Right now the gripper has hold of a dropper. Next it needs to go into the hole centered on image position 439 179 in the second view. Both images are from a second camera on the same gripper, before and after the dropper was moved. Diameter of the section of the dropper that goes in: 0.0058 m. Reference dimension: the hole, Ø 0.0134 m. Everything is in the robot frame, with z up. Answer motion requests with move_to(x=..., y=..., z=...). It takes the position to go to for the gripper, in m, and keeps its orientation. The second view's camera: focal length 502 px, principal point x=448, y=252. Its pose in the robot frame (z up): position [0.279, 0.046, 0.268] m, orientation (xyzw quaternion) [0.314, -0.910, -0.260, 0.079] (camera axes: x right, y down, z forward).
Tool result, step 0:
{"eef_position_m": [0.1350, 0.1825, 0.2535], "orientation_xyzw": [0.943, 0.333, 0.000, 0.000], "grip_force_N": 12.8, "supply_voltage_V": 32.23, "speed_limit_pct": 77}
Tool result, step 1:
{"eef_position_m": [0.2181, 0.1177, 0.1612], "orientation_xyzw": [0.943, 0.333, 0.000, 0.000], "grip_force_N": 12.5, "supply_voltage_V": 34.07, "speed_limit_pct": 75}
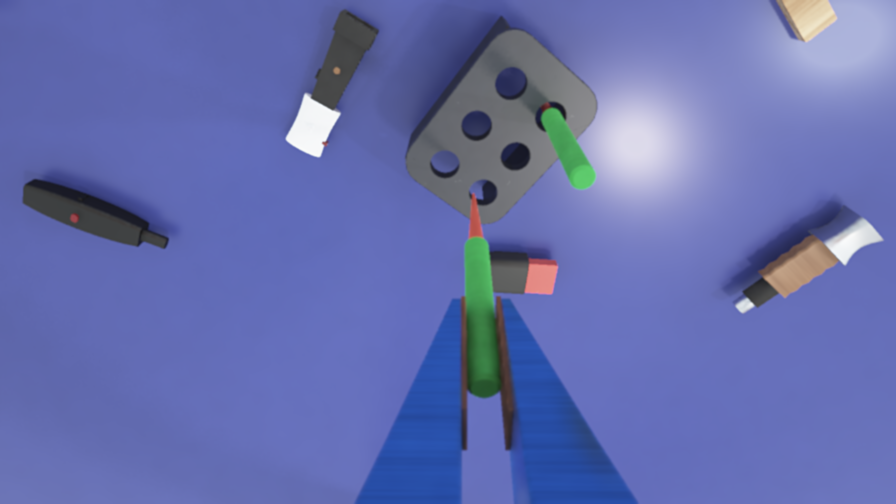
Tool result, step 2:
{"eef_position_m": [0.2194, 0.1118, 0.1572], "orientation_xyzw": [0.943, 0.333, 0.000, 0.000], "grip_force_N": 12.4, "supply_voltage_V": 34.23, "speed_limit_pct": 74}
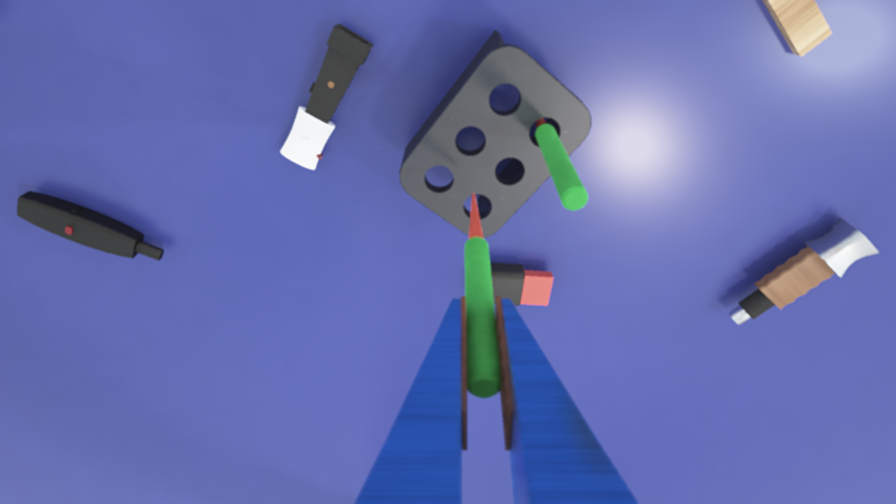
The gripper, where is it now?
[0.2194, 0.1118, 0.1572]
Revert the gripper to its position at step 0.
move_to(x=0.1350, y=0.1825, z=0.2535)
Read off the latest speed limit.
74%
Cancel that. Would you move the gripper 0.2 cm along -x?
move_to(x=0.2174, y=0.1118, z=0.1572)
